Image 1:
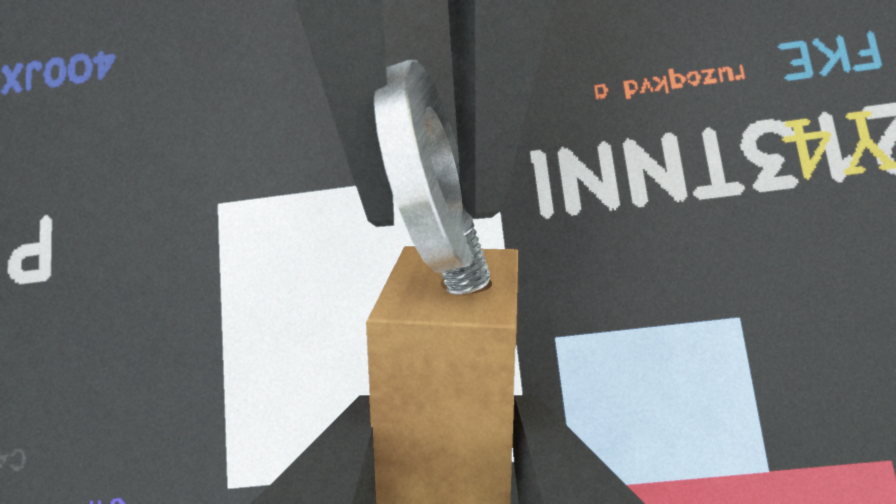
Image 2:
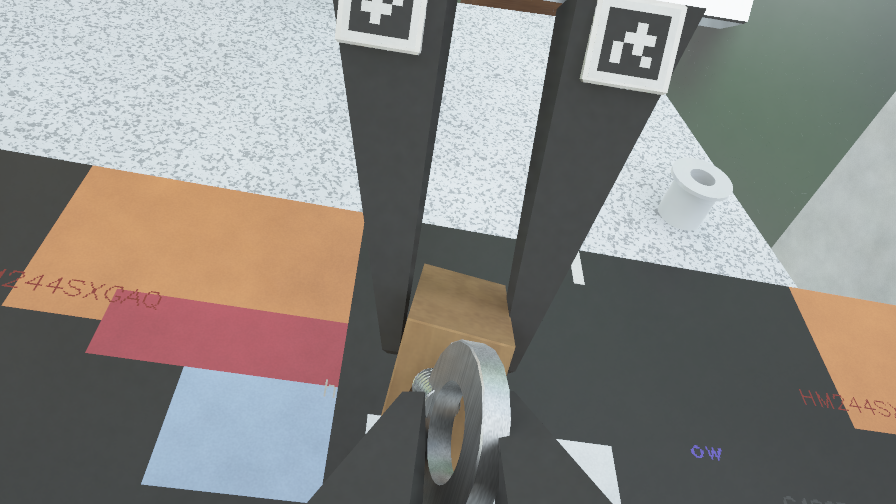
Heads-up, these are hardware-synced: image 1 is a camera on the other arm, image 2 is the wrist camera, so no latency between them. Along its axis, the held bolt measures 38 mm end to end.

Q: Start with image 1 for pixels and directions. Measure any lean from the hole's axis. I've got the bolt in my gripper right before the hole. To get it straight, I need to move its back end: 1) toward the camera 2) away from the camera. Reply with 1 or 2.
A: 2

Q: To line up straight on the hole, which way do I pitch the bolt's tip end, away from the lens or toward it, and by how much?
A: Toward the lens, 2.6°

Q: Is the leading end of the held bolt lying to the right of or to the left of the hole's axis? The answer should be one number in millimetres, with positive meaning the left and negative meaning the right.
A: -0.5

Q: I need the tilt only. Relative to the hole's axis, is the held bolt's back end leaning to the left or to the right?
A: left

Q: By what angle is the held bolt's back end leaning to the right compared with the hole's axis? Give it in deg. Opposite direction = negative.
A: -17.2

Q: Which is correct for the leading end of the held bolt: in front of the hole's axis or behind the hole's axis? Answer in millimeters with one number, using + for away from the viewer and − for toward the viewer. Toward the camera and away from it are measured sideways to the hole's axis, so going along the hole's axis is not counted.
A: -3.8

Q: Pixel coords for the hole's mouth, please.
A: [466, 283]

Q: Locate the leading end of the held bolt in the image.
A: [469, 284]

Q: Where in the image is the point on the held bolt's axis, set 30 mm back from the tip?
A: [412, 114]

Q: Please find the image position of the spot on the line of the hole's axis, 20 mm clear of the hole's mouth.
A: [466, 171]

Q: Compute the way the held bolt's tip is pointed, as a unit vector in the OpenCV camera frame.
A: [0.30, 0.88, 0.36]

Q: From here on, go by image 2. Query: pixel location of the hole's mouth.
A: [429, 398]

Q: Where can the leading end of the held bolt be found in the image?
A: [429, 384]

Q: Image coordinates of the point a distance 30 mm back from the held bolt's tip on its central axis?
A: [471, 458]

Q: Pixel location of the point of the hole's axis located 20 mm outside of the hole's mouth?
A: [421, 446]

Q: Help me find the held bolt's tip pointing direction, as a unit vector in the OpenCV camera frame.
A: [-0.26, -0.22, 0.94]

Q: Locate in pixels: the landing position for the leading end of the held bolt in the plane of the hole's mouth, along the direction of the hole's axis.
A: [430, 381]

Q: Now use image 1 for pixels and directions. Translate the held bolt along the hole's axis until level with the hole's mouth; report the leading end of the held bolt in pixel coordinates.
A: [469, 291]

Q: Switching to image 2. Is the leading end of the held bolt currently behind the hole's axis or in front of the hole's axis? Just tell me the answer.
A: in front

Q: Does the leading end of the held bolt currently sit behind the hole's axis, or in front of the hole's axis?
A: in front
